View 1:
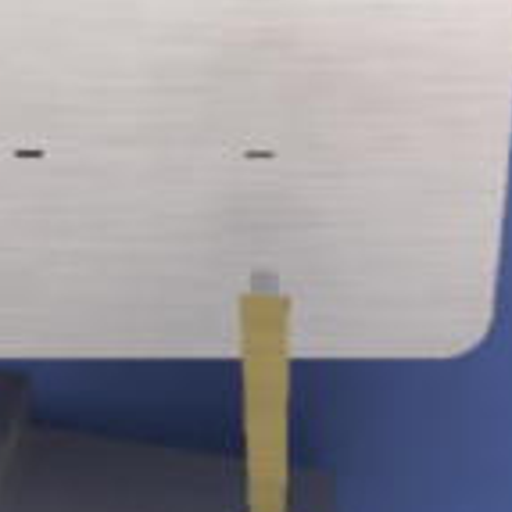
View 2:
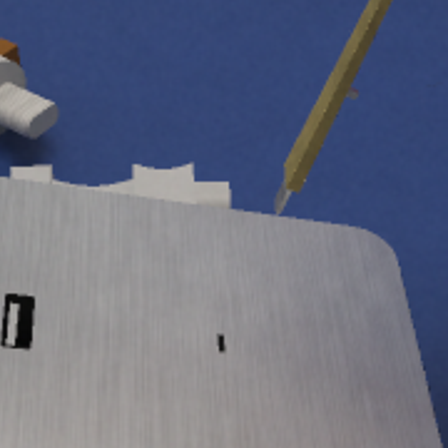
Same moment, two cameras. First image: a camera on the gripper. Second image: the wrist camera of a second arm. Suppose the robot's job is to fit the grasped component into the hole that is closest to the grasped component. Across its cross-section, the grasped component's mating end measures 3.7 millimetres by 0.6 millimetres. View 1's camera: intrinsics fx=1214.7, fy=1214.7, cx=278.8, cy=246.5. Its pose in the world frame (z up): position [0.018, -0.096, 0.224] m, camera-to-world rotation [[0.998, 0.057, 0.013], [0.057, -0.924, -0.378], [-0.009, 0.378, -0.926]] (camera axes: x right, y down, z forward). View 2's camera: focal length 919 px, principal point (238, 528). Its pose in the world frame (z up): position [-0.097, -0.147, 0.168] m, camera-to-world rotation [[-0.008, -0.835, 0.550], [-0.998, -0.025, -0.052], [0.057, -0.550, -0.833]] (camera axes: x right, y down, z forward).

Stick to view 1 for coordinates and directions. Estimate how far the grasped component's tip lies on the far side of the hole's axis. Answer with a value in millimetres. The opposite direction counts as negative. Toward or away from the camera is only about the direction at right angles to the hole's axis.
3
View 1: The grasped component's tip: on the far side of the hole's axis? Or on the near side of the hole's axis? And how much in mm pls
far side, 3 mm
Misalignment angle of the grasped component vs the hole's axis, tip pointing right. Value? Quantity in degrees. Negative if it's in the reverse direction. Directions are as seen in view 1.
-2
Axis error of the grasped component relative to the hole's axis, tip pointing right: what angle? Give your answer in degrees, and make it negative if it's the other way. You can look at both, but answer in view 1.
-2
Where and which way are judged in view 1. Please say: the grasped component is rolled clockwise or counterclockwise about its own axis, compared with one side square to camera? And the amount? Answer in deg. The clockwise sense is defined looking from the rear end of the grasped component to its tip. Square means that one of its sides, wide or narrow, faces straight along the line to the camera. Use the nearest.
Unclear from this view: probably between 30° clockwise and 8° counterclockwise. I'd look again from closer, or from another side.
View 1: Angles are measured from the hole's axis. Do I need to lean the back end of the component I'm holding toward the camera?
Yes.
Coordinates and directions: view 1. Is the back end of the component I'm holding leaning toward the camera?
No.
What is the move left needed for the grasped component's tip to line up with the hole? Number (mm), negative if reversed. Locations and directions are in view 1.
1
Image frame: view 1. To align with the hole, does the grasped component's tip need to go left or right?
left
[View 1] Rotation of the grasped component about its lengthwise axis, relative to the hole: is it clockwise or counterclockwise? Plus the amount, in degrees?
Hard to tell from this view: somewhere between 8° clockwise and 26° counterclockwise. A closer look or another angle would help.
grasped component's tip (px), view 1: (264, 272)
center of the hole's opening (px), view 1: (260, 154)
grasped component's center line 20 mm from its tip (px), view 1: (265, 387)
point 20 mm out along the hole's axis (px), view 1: (256, 222)
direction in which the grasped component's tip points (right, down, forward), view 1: [-0.02, -0.66, 0.75]
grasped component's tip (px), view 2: (276, 207)
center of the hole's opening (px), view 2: (221, 343)
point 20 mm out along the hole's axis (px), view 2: (247, 251)
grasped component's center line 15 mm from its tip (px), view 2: (321, 119)
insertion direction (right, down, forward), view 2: [-0.22, 0.55, 0.81]
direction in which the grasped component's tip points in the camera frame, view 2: [-0.38, 0.55, 0.75]
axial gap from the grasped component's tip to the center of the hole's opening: 28 mm
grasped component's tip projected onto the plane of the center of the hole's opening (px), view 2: (237, 340)
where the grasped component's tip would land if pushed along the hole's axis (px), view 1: (267, 171)
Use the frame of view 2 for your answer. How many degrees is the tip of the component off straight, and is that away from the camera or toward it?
4°, toward the camera
